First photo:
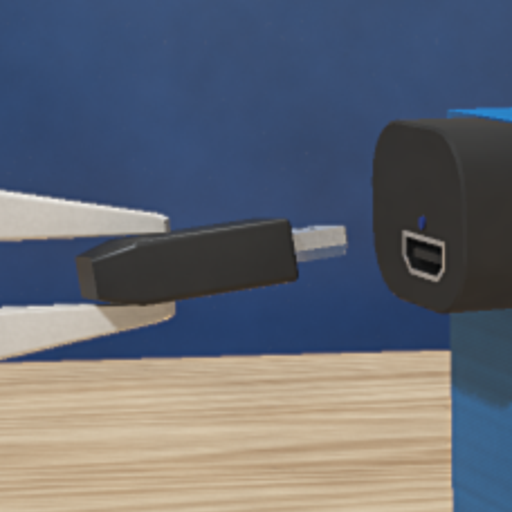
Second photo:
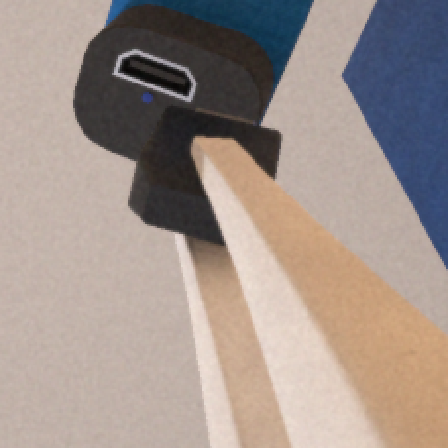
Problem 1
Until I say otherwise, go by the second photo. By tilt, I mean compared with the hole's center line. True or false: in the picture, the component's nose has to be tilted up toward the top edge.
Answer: True
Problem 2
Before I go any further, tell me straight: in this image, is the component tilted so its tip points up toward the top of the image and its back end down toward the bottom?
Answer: No
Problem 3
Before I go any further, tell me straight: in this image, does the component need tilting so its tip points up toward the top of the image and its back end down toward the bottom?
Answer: Yes
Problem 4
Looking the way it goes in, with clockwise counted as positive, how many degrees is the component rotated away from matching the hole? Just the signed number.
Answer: -7
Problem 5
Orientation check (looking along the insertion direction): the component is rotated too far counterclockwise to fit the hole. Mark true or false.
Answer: True
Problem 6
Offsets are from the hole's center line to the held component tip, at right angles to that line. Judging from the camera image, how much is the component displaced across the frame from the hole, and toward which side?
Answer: 15.1 mm toward the right
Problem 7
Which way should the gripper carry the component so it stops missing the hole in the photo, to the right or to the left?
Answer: It should carry it to the left.
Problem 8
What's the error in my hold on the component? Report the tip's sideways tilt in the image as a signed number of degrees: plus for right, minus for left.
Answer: -4°
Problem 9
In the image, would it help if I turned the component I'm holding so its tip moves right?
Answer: Yes
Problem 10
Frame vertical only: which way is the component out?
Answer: Toward the bottom
